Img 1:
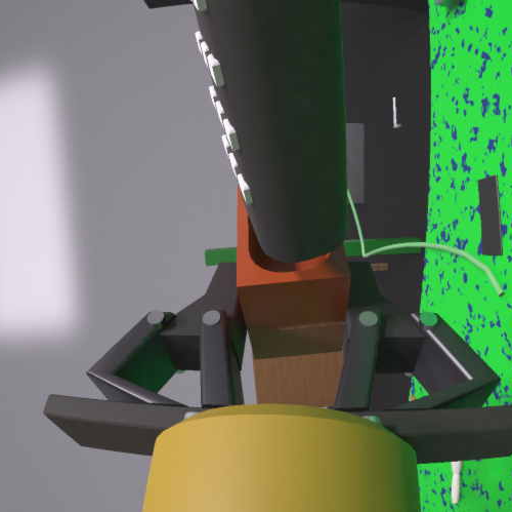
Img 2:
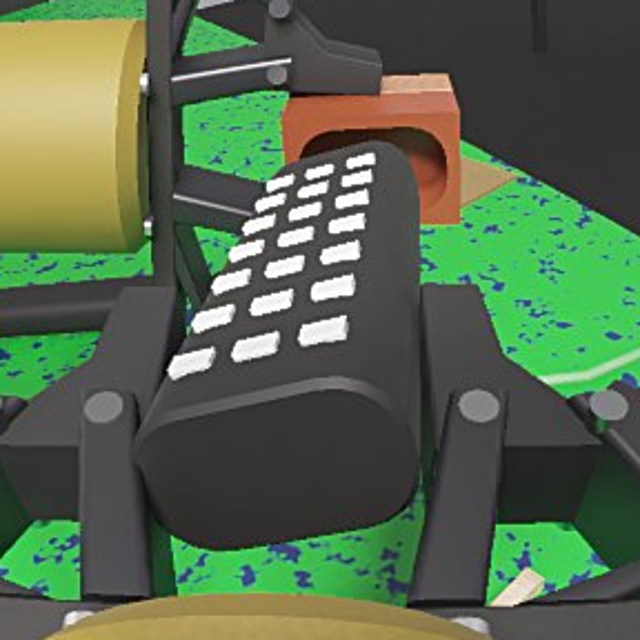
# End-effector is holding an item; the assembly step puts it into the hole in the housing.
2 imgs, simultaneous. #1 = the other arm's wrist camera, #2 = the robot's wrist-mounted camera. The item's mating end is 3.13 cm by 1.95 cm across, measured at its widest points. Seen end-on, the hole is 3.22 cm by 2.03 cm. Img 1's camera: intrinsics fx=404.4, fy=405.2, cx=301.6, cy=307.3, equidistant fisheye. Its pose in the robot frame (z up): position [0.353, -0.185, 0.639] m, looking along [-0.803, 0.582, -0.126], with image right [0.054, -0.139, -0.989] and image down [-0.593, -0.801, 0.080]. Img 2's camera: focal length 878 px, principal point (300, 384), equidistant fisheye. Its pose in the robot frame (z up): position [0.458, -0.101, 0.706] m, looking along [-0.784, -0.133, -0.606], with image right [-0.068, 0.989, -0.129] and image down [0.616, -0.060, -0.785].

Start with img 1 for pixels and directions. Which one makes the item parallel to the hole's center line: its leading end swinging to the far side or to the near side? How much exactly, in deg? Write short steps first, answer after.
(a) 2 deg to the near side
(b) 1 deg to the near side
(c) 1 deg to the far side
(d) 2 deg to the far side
Leading end at (292, 212)
30 mm back along its center line: (274, 95)
If it were straight, that would be at (286, 91)
The difference has a component of 2.5 px to the near side
At about 2.12 px/mm, that's 2.5 / 2.12 = 1.2 mm
Its tail end leans asin(1.2 / 30) = 2° that way, so its leading end points to the far side
So: a
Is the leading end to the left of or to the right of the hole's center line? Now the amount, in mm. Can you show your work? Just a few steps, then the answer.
Leading end at (292, 212), hole at (287, 224)
Gap along the axis ≈ 9.4 mm
Pushed straight in, it lands at (294, 241)
Its miss has a component of 5.6 px right
Scale that way ≈ 3.98 px/mm
Offset = 5.6 / 3.98 = 1.4 mm
So: 1.4 mm right
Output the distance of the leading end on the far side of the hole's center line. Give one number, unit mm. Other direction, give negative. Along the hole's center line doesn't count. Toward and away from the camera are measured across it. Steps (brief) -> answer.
Img 1: leading end at (292, 212), hole at (287, 224)
Img 2: leading end at (342, 194), hole at (373, 172)
Let g be the gap along the axis, d the offset away from img 1's camera, and s the offset to the right in img 1
s ≈ 1.4 mm
In img 1 it looks 2.7 mm out along the axis: 0.74 g + 0.67 d - 0.01 s = 2.7
In img 2 it looks -6.2 mm across the axis (right is positive): 1.0 d + 0.02 s = -6.2
Solving: g = 9.3 mm, d = -6.2 mm
So: -6.2
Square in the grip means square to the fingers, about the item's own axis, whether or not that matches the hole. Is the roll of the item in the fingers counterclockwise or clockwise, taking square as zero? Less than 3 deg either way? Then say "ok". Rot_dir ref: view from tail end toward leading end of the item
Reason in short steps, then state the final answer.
Across its leading end, its midline runs from (255, 224) to (328, 201)
Square in the fingers, that would run from (254, 217) to (331, 208)
So it's rolled about 16° counterclockwise
So: counterclockwise
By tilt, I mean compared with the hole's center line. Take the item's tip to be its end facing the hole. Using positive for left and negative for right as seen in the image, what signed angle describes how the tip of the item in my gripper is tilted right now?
-4°
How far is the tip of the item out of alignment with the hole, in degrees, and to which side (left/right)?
4 degrees, right
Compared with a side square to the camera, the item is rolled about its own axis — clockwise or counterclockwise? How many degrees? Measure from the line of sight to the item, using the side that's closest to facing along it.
12 deg counterclockwise
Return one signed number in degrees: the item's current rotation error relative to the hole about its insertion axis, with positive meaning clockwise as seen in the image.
-13
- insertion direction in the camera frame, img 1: [0.02, 0.59, 0.81]
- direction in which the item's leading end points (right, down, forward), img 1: [0.09, 0.55, 0.83]
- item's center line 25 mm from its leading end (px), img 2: (332, 234)
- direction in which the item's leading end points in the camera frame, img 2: [0.12, -0.49, 0.86]
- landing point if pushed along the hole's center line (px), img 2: (344, 178)
